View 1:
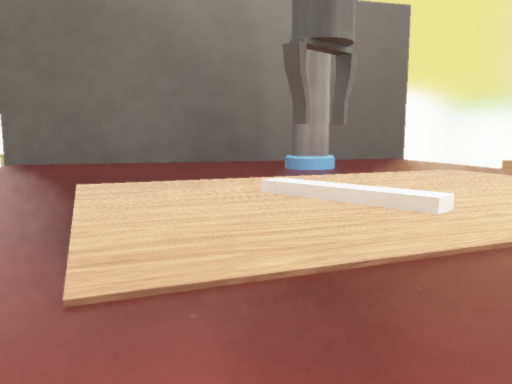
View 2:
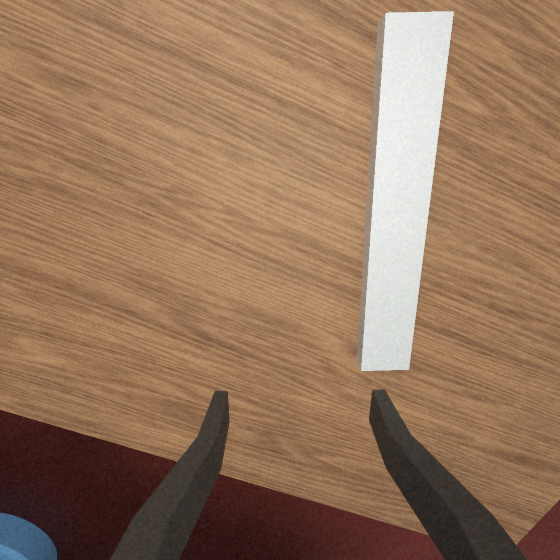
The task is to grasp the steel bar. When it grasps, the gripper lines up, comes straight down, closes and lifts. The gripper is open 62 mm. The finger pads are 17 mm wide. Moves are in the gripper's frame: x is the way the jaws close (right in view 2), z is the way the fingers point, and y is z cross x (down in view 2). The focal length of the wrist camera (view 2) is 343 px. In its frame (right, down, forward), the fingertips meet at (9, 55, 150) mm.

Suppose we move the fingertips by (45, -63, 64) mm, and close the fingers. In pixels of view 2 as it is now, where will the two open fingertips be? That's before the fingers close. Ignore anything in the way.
(320, 232) and (432, 231)

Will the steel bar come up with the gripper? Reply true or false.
true

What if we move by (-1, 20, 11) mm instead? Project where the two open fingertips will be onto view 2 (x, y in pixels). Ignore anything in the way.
(232, 423) and (359, 422)

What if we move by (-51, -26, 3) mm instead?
(105, 351) and (253, 350)

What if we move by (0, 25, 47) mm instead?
(241, 386) and (345, 385)

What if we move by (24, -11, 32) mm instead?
(281, 347) and (401, 346)

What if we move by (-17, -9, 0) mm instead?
(186, 389) and (332, 388)

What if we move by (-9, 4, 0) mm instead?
(208, 415) and (348, 413)

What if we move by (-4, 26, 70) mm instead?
(238, 366) and (333, 365)

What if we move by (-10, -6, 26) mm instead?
(214, 360) and (337, 359)
